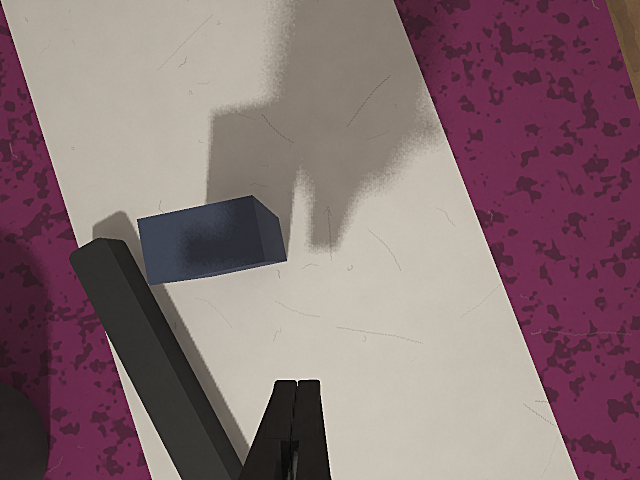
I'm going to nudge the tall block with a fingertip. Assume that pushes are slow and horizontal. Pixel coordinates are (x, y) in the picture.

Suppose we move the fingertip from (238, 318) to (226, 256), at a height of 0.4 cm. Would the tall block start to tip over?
No
